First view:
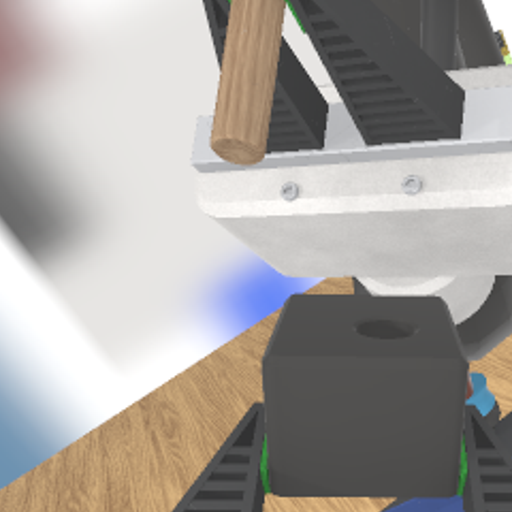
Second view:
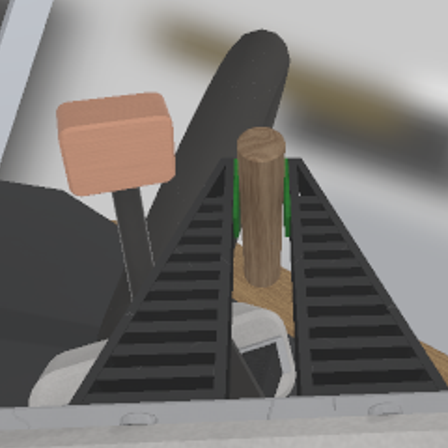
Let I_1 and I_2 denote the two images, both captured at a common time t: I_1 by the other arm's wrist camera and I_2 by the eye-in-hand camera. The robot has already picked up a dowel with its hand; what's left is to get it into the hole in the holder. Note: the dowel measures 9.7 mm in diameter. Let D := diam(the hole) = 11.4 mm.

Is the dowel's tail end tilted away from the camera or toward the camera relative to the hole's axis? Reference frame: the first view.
away
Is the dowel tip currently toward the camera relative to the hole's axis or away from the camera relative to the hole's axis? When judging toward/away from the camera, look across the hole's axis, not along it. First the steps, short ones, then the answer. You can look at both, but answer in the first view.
The first view: tip at (237, 152), hole at (385, 327)
The second view: tip at (262, 272), hole at (171, 378)
Let g be the gap along the axis, d the offset away from the first view's camera, and s the offset to the right in the first view
s ≈ -26.2 mm
In the first view it looks 30.4 mm out along the axis: 0.94 g + 0.33 d + 0.04 s = 30.4
In the second view it looks 19.6 mm out along the axis: 0.83 g - 0.55 d - 0.08 s = 19.6
Solving: g = 29.2 mm, d = 12.2 mm
Final answer: away
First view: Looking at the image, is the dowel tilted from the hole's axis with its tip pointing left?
yes
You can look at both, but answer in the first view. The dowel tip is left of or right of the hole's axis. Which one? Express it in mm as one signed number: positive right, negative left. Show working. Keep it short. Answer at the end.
Tip at (237, 152), hole at (385, 327)
Gap along the axis ≈ 28.9 mm
Pushed straight in, it lands at (248, 308)
Its miss has a component of 136.4 px left
Scale that way ≈ 5.21 px/mm
Offset = 136.4 / 5.21 = 26.2 mm
Final answer: -26.2
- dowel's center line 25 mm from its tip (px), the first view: (255, 27)
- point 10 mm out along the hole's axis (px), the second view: (165, 347)
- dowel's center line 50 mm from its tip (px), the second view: (261, 143)
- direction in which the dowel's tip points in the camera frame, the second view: [-0.04, 0.67, 0.74]
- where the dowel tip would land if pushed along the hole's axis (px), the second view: (274, 367)
